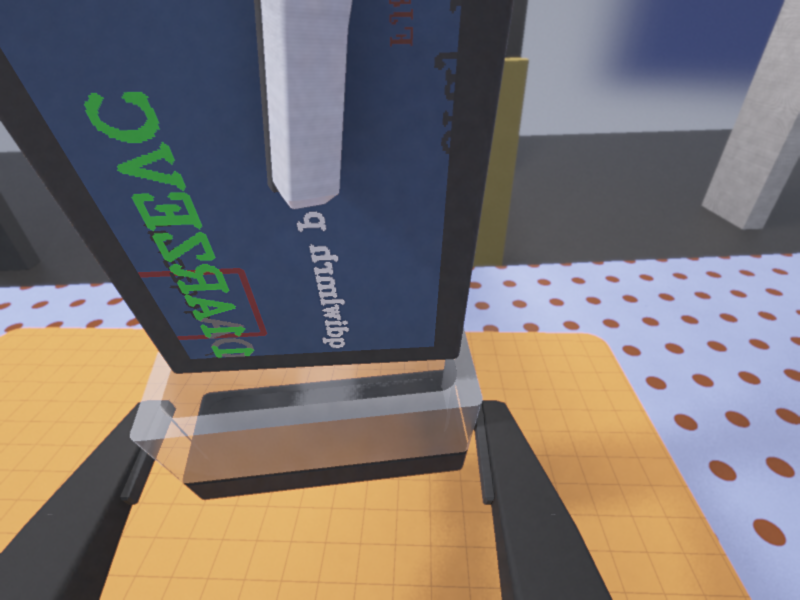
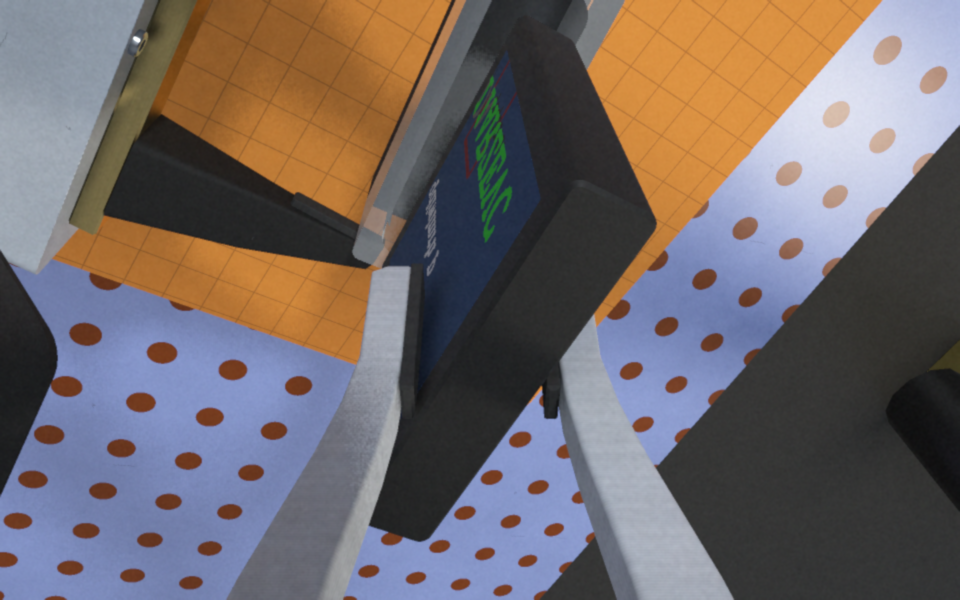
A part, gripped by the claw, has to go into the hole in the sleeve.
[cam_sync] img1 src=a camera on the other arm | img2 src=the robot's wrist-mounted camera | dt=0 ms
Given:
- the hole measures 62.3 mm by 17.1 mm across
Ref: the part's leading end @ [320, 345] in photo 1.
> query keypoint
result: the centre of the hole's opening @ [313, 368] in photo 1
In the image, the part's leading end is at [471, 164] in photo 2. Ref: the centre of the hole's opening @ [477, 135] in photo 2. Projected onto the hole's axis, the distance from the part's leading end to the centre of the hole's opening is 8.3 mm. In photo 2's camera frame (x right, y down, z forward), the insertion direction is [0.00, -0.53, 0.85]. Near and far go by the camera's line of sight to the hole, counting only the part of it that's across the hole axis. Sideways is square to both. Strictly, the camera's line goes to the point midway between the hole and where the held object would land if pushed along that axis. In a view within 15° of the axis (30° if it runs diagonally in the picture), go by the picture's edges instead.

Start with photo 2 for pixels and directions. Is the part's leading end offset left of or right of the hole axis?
Left

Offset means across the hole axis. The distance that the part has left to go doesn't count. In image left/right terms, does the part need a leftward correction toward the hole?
No

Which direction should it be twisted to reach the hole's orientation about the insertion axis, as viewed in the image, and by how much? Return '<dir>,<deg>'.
counterclockwise,2.8

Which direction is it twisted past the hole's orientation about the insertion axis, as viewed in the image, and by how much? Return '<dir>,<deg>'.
clockwise,2.8

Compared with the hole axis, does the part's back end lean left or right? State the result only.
Right

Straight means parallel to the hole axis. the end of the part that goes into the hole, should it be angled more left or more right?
right

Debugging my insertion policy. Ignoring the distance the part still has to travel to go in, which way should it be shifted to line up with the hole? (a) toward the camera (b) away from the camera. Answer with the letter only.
a

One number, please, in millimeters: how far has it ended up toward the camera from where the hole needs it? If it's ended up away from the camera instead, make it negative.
-2 mm

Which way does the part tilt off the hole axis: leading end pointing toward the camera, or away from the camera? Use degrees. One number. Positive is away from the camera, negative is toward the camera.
-1.3

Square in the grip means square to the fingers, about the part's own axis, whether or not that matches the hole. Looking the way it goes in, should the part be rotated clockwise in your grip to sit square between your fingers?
No

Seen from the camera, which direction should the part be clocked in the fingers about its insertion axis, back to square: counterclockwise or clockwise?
counterclockwise
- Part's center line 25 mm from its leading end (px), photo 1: [297, 249]
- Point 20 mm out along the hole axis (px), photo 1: [296, 309]
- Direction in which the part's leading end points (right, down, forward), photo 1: [0.00, 0.71, 0.71]
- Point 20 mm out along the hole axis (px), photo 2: [477, 177]
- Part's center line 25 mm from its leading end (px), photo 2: [476, 228]
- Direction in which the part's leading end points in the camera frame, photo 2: [-0.04, -0.55, 0.84]
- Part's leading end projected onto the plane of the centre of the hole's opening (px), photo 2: [471, 147]
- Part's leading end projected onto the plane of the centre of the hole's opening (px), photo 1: [325, 367]

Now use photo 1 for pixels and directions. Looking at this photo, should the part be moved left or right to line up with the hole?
It should be moved left.

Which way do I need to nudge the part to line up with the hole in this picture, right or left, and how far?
Left, 3 mm
